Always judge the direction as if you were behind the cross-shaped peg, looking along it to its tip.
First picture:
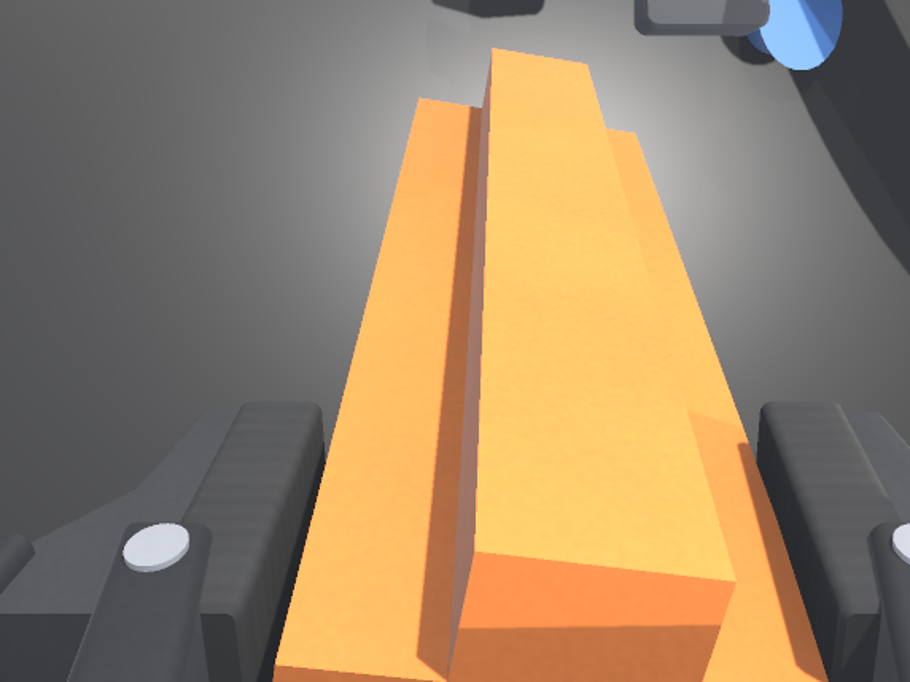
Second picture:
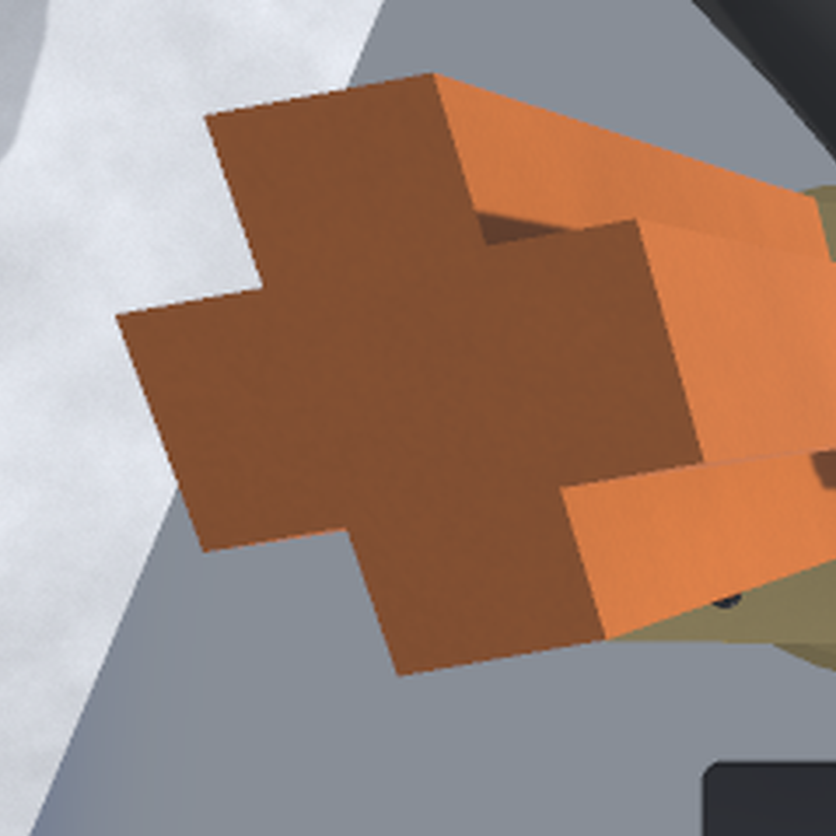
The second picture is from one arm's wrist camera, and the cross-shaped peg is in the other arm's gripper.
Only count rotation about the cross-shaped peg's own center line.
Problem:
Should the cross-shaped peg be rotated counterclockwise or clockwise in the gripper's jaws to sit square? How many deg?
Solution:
11 degrees counterclockwise
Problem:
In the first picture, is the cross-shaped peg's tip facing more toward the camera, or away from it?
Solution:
Away
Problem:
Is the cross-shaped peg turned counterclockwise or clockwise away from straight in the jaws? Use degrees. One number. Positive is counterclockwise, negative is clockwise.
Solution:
-11
